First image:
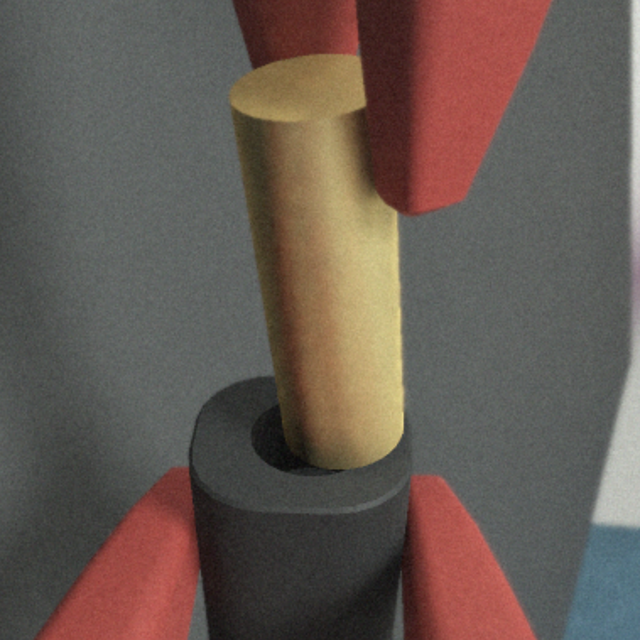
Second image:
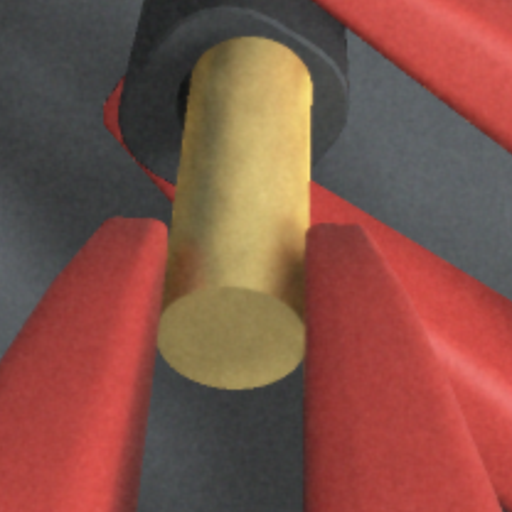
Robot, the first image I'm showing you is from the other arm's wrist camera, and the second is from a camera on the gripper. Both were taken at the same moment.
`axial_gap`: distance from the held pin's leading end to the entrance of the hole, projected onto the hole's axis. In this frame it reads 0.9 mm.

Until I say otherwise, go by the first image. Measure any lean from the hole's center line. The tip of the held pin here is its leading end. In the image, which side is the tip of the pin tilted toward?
Right

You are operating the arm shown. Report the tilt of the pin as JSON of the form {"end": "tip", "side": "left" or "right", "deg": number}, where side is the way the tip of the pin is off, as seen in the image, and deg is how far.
{"end": "tip", "side": "right", "deg": 6}

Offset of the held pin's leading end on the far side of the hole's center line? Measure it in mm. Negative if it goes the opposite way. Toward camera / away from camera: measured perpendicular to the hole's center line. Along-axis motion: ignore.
0

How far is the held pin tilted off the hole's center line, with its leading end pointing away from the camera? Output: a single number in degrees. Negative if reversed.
3

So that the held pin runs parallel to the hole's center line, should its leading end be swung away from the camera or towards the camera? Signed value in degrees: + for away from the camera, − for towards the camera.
-3

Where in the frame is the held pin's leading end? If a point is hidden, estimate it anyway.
(343, 427)

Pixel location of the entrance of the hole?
(311, 435)

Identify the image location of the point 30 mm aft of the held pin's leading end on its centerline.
(317, 162)

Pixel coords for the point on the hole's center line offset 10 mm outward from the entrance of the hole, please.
(312, 358)

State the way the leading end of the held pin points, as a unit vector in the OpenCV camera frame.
[0.10, 0.70, 0.70]

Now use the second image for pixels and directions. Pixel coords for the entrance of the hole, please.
(236, 106)

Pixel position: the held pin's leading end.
(250, 86)

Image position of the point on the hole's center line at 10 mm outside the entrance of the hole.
(232, 156)

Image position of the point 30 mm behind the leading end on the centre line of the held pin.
(235, 286)

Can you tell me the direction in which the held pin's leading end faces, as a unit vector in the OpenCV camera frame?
[0.04, -0.64, 0.76]

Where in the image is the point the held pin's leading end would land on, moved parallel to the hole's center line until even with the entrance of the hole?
(251, 82)

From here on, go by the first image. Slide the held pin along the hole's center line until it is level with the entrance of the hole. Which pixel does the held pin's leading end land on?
(343, 433)

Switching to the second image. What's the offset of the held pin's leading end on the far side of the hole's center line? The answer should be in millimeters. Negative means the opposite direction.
-3

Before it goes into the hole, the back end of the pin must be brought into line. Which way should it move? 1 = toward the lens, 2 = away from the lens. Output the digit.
1
